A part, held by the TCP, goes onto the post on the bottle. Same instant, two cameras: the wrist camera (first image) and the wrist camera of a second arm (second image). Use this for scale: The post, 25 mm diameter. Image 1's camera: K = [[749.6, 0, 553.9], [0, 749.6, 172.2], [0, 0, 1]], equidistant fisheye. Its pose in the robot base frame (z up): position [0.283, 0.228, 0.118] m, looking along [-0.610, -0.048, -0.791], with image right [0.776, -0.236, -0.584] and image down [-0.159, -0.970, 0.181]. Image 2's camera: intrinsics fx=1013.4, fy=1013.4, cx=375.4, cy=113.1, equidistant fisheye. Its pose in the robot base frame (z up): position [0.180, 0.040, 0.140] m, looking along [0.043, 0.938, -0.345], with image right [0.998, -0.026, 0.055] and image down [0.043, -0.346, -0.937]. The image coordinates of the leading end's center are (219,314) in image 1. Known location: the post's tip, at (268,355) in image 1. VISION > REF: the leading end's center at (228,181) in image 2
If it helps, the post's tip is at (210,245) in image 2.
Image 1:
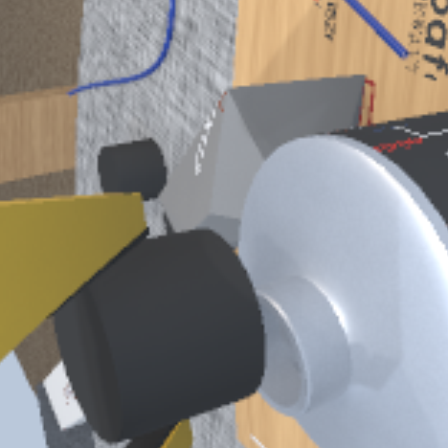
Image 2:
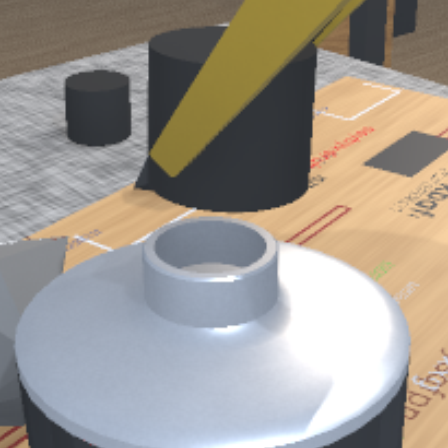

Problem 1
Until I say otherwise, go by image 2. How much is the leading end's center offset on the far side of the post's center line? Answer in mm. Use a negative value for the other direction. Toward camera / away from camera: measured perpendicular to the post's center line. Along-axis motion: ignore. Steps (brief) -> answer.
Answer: Image 2: leading end at (228,181), post at (210,245)
Image 1: leading end at (219,314), post at (268,355)
Let g be the gap along the axis, d the offset away from image 2's camera, and s the offset to the right in image 2
s ≈ 3.3 mm
In image 2 it looks 11.9 mm out along the axis: 0.88 g + 0.47 d = 11.9
In image 1 it looks -9.6 mm across the axis (down is positive): -1.0 d + 0.09 s = -9.6
Solving: g = 8.2 mm, d = 9.9 mm
Final answer: 9.9

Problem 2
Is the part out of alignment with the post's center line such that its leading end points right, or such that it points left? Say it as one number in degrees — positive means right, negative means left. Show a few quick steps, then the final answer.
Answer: Leading end at (228,181)
10 mm back along its center line: (229,130)
If it were straight, that would be at (228,131)
The difference has a component of 1.8 px right
At about 5.44 px/mm, that's 1.8 / 5.44 = 0.3 mm
Its tail end leans asin(0.3 / 10) = 2° that way, so its leading end points left
Final answer: -2

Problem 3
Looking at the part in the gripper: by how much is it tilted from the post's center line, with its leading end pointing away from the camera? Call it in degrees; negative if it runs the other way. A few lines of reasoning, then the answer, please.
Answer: If it were straight, the part would be seen about 66° from end-on
It's seen about 69° from end-on
Its tail end leans 69 - 66 = 3° away from the camera, so its leading end points toward the camera
Final answer: -3
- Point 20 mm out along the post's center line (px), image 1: (174,392)
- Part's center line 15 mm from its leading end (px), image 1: (143,334)
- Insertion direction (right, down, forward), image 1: [0.58, -0.18, 0.79]
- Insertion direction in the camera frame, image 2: [-0.05, 0.94, 0.34]
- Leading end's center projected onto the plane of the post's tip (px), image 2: (228,220)
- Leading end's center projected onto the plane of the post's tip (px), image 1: (257,301)
